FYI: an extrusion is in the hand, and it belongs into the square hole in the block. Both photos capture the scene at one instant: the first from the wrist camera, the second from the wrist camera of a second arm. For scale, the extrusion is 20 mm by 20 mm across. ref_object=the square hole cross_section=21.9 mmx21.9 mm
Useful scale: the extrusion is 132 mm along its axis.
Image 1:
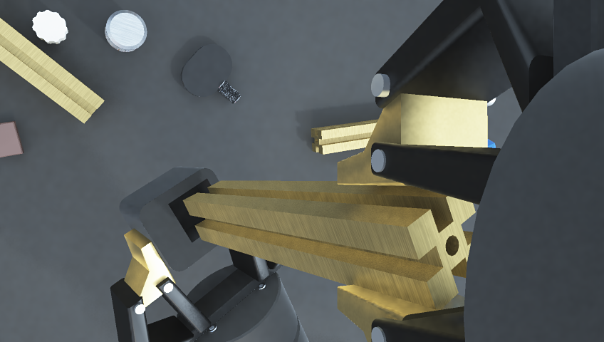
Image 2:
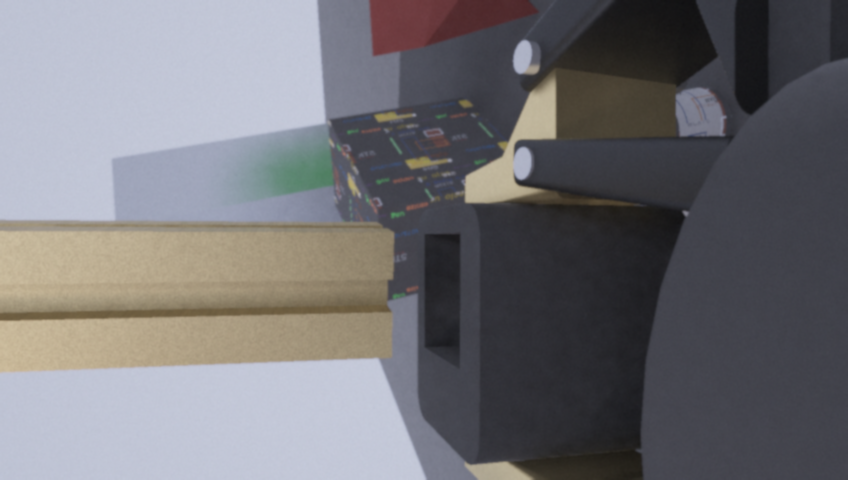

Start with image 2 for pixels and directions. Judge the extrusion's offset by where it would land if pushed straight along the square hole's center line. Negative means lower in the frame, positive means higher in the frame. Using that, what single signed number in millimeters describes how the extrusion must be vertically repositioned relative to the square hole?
-2.0 mm
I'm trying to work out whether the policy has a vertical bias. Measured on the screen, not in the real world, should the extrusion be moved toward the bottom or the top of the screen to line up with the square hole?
Bottom
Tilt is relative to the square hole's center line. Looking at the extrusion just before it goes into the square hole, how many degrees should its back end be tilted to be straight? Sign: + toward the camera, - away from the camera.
+3°
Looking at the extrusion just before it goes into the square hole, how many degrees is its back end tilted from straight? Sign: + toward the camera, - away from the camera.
-3°
